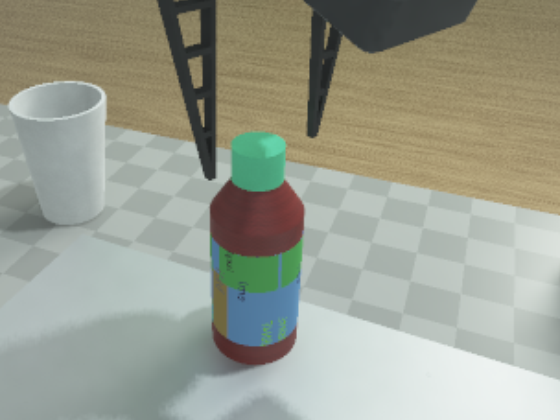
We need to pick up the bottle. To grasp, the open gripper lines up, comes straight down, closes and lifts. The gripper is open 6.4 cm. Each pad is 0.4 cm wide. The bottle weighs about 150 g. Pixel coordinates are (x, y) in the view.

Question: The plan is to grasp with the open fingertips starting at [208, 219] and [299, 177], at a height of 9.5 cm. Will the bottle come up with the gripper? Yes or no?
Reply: Yes
